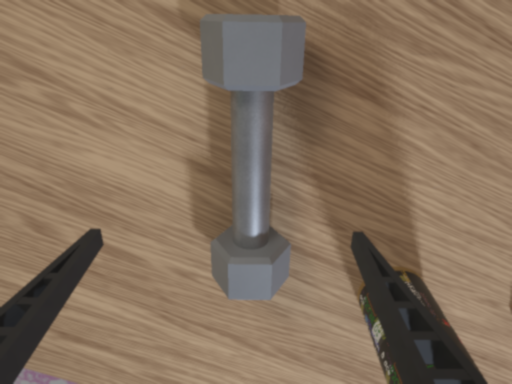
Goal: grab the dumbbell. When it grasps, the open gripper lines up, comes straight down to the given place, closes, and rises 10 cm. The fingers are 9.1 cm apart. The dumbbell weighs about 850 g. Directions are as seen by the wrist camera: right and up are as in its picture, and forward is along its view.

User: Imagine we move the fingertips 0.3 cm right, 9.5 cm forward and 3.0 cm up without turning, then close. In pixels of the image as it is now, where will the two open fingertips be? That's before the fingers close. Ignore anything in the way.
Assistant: (171, 169) and (316, 171)

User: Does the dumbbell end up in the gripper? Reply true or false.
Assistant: true

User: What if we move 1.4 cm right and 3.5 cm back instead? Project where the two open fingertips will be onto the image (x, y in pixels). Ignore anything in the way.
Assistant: (97, 252) and (437, 256)

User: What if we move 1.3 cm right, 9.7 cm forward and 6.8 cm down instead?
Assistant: (187, 325) and (330, 326)

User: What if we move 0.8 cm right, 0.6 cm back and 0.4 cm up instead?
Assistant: (117, 226) and (377, 229)

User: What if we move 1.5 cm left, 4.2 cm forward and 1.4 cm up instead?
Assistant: (108, 197) and (297, 199)

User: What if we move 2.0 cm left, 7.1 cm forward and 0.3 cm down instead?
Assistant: (119, 226) and (281, 228)

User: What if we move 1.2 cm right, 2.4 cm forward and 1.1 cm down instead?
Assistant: (153, 254) and (364, 257)

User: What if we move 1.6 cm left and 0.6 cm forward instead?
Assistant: (65, 234) and (305, 237)
